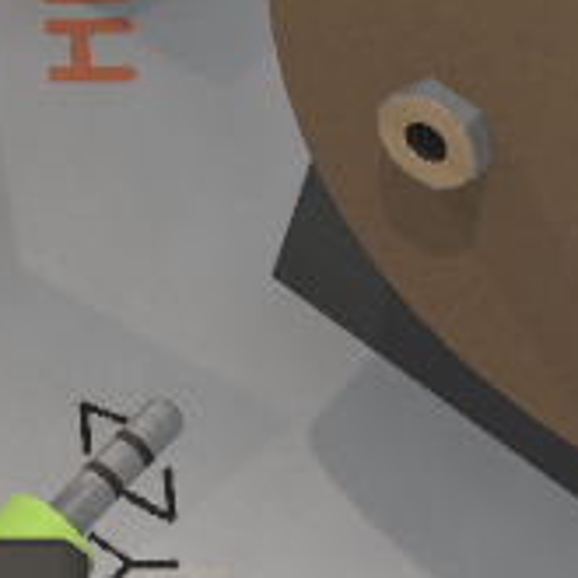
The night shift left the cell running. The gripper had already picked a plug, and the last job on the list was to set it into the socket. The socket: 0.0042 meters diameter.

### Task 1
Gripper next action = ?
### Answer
It's lined up and straight, so push it straight in.

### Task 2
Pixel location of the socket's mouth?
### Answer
(426, 142)

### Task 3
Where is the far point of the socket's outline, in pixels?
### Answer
(415, 153)

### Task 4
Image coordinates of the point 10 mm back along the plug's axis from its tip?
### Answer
(86, 497)

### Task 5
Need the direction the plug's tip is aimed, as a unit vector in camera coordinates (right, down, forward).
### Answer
[0.67, -0.68, 0.31]

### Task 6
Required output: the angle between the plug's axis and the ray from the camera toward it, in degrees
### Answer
64 degrees

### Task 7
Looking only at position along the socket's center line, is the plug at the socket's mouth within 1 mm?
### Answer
no

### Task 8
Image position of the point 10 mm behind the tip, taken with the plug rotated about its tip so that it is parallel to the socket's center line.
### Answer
(86, 498)

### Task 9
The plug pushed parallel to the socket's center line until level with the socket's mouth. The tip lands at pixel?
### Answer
(425, 141)
